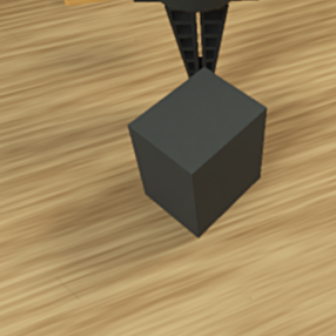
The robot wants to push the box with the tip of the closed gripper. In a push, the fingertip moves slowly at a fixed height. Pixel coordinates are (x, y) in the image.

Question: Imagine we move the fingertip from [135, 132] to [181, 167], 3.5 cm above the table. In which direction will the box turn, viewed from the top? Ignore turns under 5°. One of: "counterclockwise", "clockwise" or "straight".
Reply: counterclockwise
